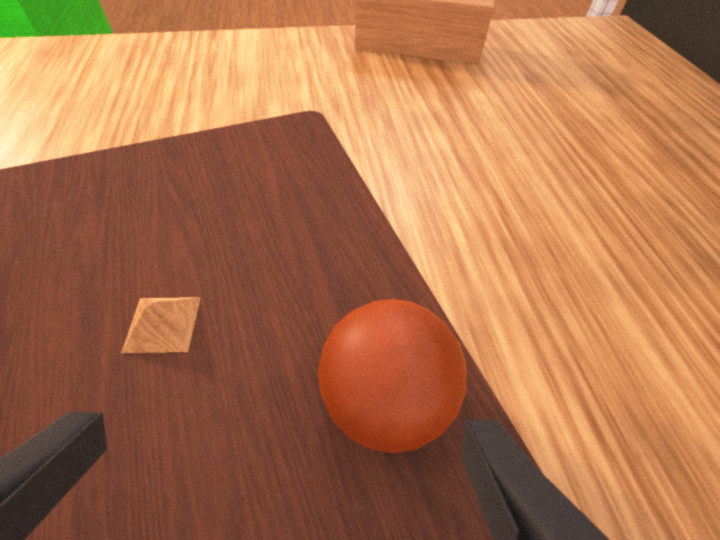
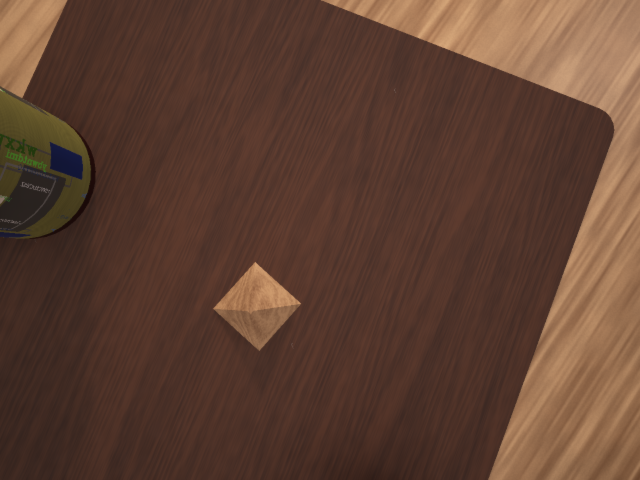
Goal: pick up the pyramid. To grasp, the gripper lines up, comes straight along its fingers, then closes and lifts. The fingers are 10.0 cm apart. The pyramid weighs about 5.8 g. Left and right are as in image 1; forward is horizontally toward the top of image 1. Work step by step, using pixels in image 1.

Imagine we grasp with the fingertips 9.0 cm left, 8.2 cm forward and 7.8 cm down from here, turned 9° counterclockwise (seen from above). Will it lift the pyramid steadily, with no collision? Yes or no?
Open fingertips: (59, 327) and (248, 306)
Their height above the table: 1.1 cm
Way in: clear.
The fingers overlap it by 0.7 cm from their tips.
They meet a corner or a slope.
That's too steep for friction to hold.
Answer: No
